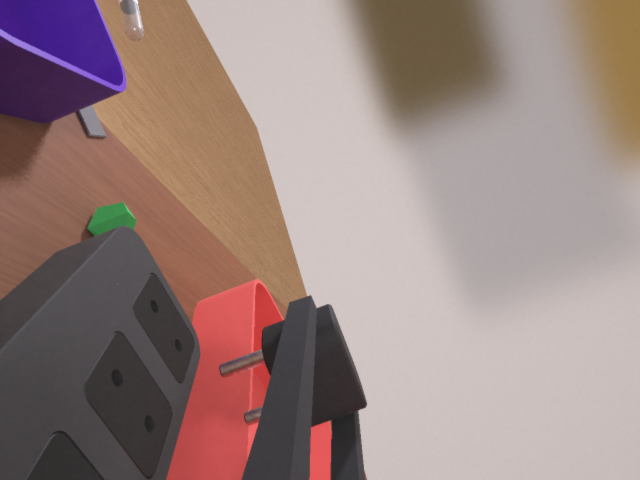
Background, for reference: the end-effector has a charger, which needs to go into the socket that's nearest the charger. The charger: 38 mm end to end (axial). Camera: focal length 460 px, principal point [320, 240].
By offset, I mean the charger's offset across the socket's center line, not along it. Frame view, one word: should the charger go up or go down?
up
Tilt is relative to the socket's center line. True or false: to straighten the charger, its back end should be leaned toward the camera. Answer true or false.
true
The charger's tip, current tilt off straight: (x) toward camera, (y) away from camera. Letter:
x
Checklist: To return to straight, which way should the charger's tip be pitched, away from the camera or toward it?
The tip should be pitched 3° away from the camera.
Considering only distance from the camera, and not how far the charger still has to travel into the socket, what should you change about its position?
Move it closer to the camera
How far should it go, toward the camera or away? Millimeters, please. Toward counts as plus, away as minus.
+6.9 mm
